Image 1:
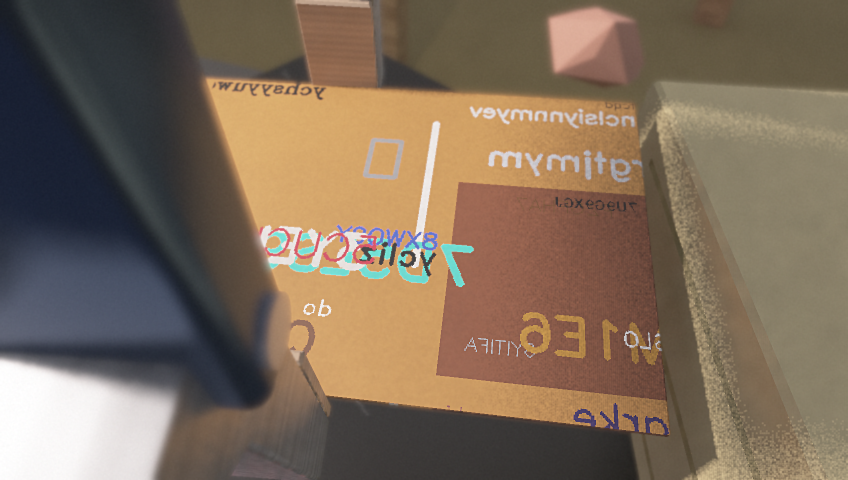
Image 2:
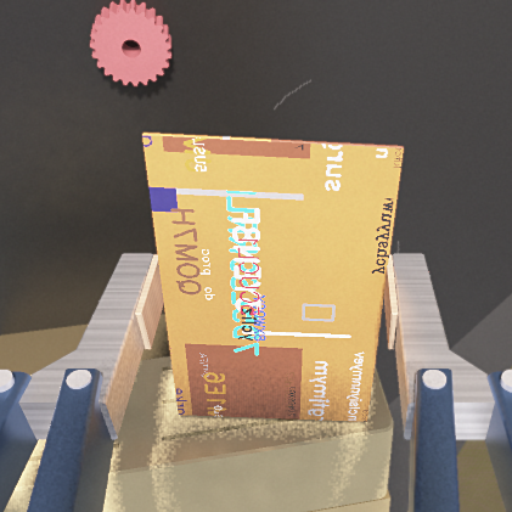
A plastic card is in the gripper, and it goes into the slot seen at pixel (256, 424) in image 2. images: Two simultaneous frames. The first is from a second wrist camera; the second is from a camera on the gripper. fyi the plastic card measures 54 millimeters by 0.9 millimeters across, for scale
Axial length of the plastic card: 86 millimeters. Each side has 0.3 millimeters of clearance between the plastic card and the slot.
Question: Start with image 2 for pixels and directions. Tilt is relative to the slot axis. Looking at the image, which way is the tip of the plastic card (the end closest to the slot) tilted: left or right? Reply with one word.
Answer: left
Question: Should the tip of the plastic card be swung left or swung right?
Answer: It should be swung right.
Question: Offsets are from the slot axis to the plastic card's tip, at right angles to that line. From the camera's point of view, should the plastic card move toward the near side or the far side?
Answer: Toward the far side.
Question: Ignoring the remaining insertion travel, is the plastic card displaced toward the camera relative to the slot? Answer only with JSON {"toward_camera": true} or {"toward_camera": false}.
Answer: {"toward_camera": true}
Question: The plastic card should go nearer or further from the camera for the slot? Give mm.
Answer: Further, 3 mm.
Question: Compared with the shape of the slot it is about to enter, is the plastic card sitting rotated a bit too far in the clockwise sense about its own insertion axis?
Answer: Yes
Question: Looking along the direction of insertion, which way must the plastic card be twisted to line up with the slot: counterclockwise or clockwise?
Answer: counterclockwise
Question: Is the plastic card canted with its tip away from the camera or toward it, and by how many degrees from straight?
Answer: Tip toward the camera, 3°
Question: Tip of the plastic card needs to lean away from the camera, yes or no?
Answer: Yes
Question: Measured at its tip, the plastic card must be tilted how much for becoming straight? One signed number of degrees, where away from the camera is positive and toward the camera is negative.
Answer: +3°
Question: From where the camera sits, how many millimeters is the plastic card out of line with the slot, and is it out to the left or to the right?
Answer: 5 mm, to the right
